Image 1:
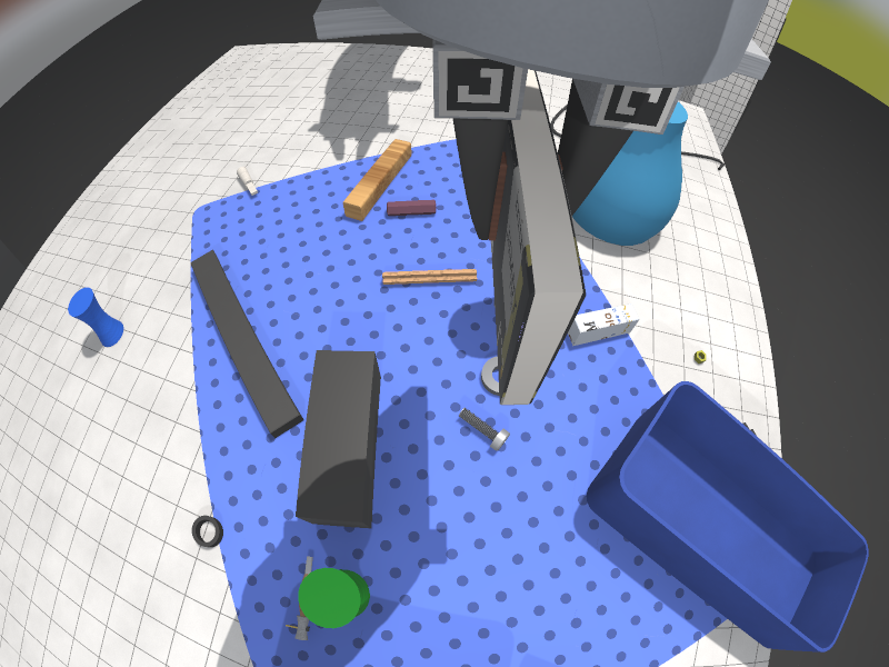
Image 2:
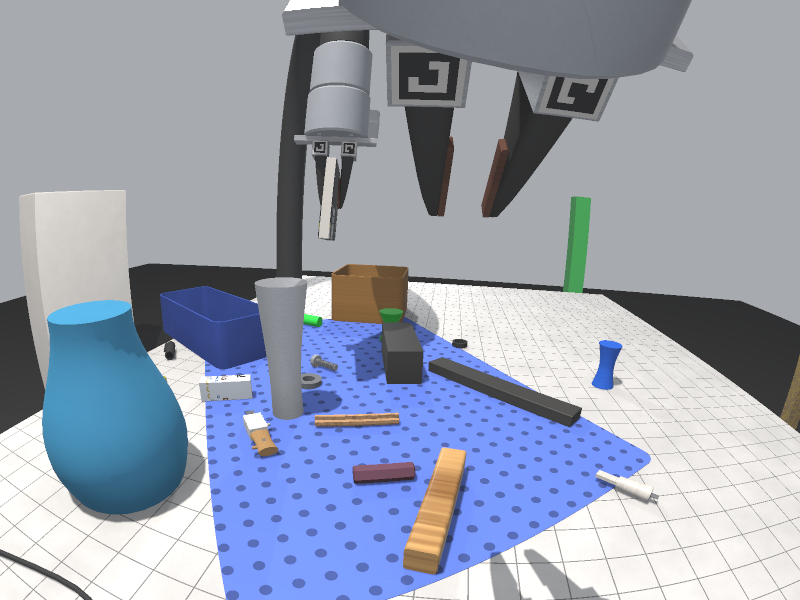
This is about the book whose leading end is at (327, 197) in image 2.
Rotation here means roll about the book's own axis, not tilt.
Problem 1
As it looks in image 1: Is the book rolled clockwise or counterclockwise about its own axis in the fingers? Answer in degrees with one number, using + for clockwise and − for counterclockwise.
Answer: -2
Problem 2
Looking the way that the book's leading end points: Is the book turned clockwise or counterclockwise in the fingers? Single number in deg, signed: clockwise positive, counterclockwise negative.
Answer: -2
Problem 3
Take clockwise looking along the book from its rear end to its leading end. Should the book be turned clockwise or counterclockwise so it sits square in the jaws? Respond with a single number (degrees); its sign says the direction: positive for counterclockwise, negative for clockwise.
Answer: -2
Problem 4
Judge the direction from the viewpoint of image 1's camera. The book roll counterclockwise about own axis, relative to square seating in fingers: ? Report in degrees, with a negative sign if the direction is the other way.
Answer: 2
